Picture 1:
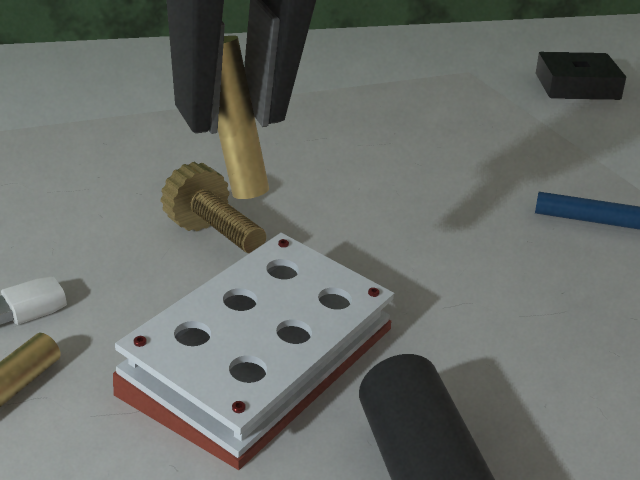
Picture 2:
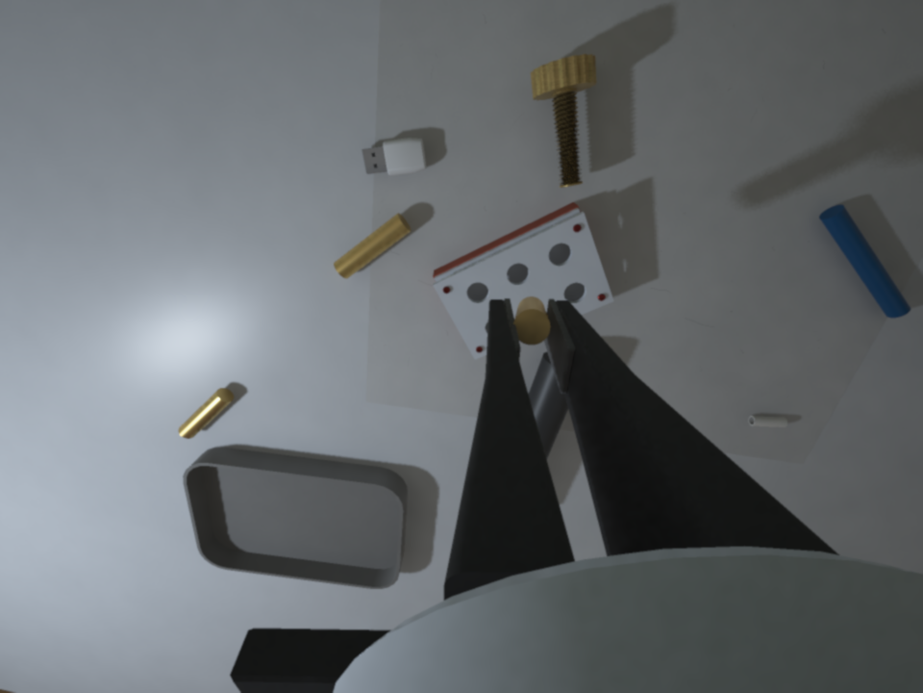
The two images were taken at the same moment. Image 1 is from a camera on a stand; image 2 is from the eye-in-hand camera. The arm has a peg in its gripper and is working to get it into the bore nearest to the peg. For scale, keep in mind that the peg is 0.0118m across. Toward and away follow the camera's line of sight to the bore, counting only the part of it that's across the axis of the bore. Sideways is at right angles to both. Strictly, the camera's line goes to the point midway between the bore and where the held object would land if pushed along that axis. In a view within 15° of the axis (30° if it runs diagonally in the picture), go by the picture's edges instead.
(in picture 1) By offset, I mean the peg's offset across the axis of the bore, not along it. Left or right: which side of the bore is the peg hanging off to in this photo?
right

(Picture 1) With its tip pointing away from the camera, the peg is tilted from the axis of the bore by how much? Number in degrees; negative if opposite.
-12

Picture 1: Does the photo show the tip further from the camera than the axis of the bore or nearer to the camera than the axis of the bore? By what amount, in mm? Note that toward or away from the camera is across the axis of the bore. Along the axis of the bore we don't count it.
0 mm

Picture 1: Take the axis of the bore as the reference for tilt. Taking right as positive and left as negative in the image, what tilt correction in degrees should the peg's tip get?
-16°

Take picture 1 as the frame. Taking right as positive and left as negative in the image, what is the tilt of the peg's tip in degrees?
16°
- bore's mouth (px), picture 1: (240, 299)
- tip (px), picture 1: (250, 191)
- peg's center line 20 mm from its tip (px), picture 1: (237, 131)
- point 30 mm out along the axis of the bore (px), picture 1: (245, 229)
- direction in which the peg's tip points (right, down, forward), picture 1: [0.16, 0.89, 0.41]
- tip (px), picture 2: (531, 310)
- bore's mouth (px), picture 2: (518, 274)
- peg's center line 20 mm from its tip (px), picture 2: (531, 316)
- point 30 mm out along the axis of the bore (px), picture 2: (525, 295)
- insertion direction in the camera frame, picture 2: [0.01, -0.49, 0.87]
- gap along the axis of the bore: 45 mm
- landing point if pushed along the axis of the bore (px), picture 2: (519, 275)
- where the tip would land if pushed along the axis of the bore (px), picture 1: (242, 300)
